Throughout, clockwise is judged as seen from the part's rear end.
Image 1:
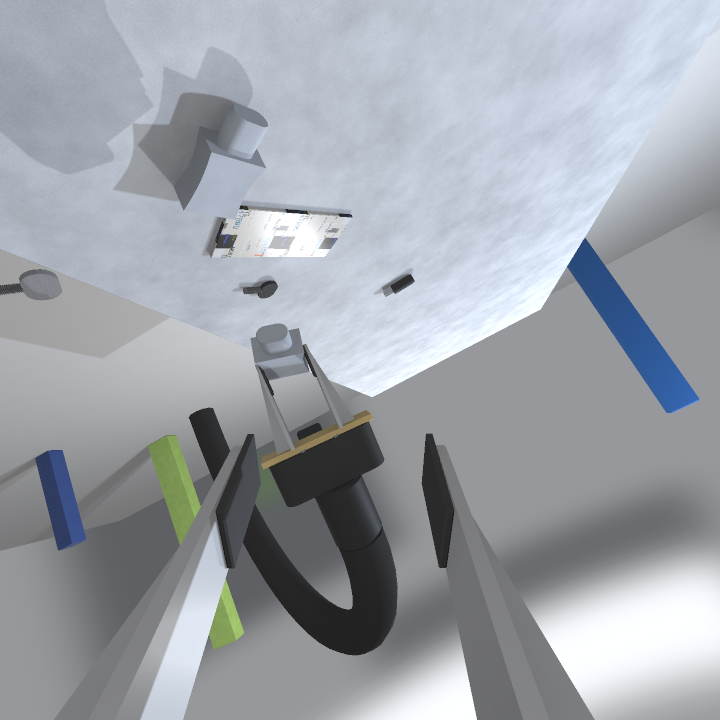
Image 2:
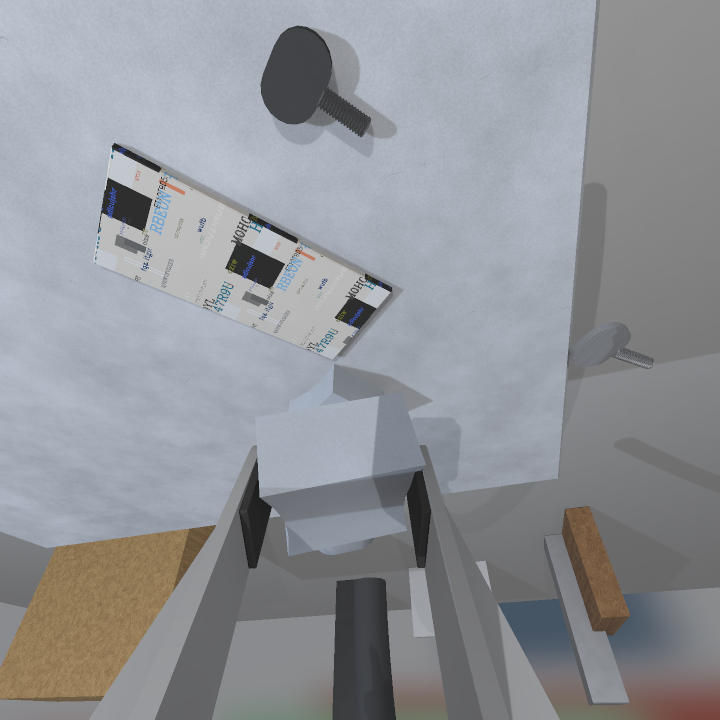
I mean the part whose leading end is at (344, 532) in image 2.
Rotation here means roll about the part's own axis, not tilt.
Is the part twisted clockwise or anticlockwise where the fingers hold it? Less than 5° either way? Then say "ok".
Anticlockwise

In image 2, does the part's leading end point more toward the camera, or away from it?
Away

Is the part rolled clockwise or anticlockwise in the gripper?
Anticlockwise
